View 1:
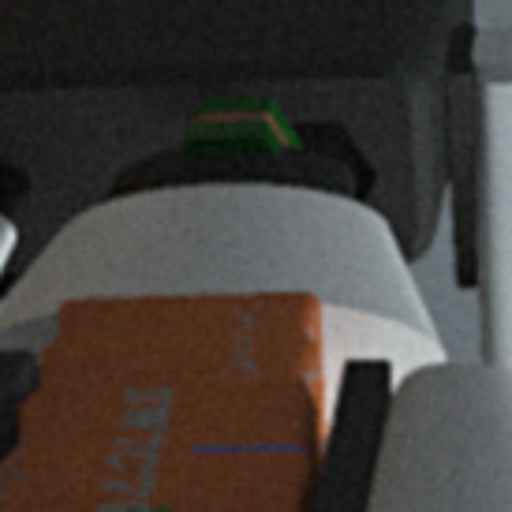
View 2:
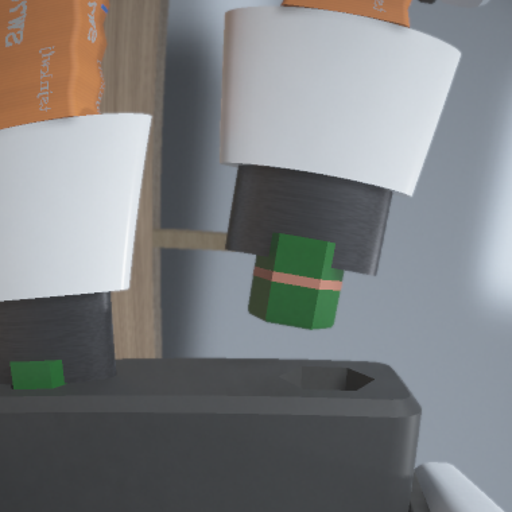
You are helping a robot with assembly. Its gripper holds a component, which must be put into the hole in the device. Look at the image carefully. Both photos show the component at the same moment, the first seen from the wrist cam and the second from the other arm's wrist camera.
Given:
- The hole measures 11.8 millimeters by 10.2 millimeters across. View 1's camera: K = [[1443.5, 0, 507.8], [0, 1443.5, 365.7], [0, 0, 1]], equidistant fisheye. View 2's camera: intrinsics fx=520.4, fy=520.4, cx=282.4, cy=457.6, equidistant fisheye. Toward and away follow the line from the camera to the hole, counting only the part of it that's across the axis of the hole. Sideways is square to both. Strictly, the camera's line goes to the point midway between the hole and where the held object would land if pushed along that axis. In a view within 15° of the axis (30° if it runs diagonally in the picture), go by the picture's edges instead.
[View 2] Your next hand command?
Swing the component's back end 8.5 degrees left, pivoting on its tip. Roll it 2.7 degrees counterclockwise, as seen from its back end. Move the component 4.8 mm right and 4.6 mm towards the camera. Then push it straight in.
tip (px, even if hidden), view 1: [240, 151]
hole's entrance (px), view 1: [311, 177]
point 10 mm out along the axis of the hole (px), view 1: [290, 222]
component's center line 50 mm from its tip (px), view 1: [174, 472]
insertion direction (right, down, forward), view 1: [0.05, -0.48, 0.87]
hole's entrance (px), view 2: [327, 377]
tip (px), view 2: [290, 320]
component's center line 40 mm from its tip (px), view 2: [344, 22]
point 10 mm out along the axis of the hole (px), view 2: [330, 295]
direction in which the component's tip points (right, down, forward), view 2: [-0.17, 0.90, 0.40]
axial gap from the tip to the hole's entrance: 6.0 mm
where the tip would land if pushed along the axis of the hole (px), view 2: [289, 366]
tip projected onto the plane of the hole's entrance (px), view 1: [255, 126]
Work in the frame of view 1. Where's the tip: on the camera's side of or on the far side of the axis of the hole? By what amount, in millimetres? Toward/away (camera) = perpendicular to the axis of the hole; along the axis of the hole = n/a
camera's side, 1.7 mm
